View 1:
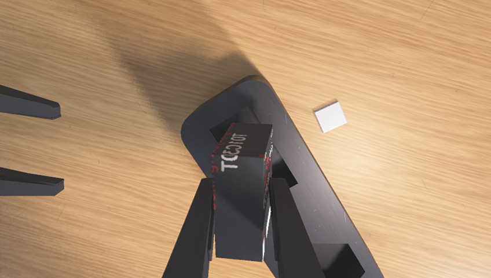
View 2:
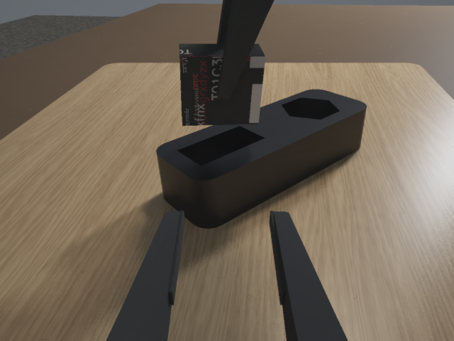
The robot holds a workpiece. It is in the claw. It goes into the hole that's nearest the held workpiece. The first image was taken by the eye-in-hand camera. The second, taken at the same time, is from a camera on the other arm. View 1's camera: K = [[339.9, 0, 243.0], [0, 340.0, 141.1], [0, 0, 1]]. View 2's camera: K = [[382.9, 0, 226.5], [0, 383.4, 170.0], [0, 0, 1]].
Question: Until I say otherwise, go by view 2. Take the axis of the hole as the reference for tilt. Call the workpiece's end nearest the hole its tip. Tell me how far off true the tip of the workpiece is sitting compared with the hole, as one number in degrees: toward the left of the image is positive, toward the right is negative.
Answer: 5°
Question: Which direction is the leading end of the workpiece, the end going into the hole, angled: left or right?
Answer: left
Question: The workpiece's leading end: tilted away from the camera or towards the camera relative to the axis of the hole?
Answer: Away
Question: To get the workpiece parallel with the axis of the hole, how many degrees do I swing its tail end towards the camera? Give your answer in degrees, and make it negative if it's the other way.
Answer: -6
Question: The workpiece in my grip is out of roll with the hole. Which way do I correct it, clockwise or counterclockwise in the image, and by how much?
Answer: Counterclockwise, by 32°.
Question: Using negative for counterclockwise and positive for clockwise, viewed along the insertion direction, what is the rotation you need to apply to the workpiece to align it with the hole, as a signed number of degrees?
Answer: -32°
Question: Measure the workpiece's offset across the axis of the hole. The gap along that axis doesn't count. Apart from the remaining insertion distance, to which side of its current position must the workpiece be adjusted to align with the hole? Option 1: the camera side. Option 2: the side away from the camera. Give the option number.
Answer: 2
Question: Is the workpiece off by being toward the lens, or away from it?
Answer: Toward the lens, 0.8 mm.
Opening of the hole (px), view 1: [254, 156]
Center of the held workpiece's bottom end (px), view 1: [252, 167]
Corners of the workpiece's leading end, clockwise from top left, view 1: [232, 122], [272, 124], [270, 208], [234, 205]
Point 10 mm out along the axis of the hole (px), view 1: [254, 162]
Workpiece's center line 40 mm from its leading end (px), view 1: [239, 208]
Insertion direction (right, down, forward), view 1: [0.05, -0.27, 0.96]
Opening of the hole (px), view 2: [222, 144]
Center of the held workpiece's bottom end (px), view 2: [219, 117]
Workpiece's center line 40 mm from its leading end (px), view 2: [221, 53]
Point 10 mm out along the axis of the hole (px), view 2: [221, 130]
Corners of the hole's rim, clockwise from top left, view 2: [176, 150], [239, 125], [265, 138], [200, 166]
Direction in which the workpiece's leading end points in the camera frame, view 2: [-0.04, 0.79, 0.61]
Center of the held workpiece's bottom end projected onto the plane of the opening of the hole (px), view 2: [220, 144]
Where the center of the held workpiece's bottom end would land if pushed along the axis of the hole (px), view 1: [253, 155]
